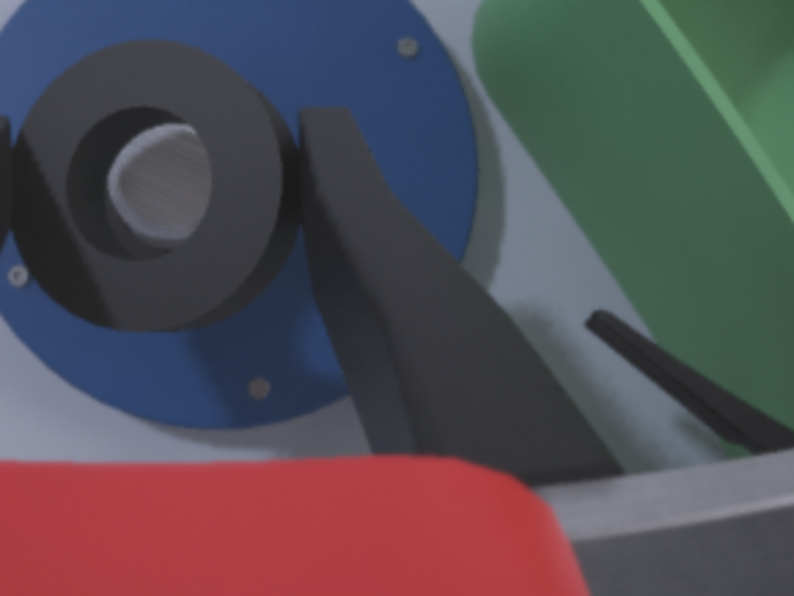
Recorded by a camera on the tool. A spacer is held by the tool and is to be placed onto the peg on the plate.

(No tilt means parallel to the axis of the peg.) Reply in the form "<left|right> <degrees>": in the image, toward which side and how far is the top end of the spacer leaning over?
left 18
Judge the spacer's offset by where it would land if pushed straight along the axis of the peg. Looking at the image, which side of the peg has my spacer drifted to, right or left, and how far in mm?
Right, 1.0 mm
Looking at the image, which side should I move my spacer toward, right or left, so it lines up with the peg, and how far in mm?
Left, 1.0 mm
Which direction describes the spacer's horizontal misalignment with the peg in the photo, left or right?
Right
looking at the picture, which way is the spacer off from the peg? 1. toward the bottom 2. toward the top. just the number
1
